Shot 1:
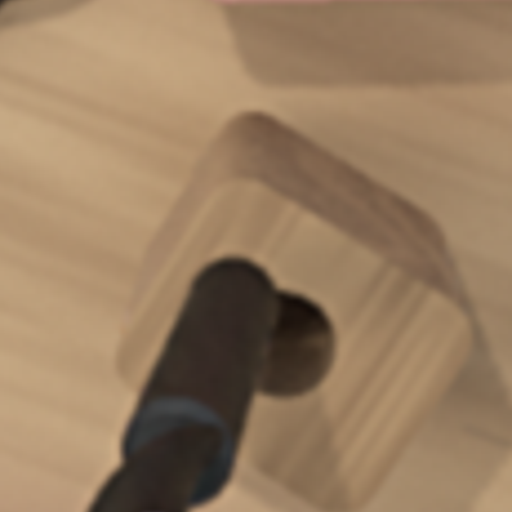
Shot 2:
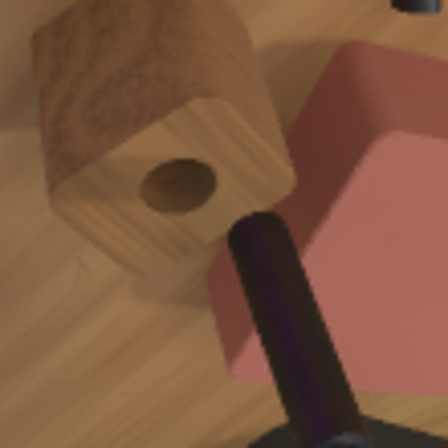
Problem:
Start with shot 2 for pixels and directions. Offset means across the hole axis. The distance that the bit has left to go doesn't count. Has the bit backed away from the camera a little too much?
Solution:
Yes
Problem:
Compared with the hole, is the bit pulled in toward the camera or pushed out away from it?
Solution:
Pushed out
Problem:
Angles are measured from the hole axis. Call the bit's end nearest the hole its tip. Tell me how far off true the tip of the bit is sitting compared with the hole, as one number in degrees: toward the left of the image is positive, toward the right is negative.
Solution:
2°
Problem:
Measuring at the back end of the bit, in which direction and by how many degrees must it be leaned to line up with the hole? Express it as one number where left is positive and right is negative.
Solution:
+2°
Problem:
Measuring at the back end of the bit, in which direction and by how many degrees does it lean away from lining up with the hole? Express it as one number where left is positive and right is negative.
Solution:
-2°
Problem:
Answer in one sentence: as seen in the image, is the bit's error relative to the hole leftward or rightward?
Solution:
Its error is rightward.
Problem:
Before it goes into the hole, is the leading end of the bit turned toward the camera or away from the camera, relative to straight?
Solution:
away
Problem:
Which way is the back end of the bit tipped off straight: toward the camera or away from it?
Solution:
The back end is tipped toward the camera.
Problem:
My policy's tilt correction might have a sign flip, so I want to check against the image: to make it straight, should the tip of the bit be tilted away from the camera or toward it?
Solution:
The tip should be tilted toward the camera.
